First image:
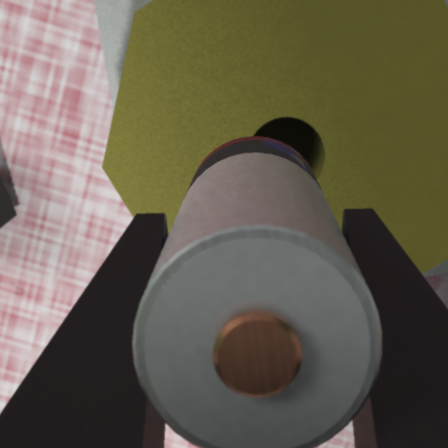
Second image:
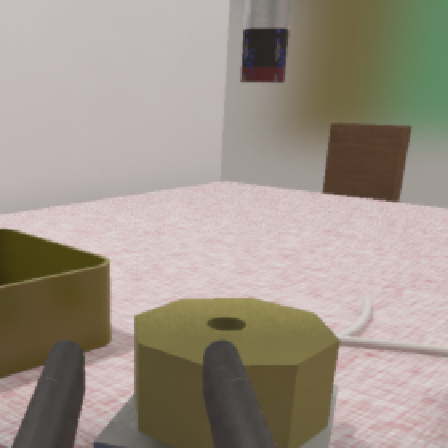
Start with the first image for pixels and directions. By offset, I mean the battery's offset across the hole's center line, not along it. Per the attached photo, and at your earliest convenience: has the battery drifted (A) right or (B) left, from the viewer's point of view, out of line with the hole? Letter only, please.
B
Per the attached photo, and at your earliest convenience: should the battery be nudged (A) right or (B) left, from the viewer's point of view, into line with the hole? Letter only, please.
A
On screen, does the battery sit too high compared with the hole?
Yes
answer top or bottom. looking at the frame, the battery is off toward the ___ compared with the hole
top
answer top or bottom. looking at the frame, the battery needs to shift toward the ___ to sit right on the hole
bottom
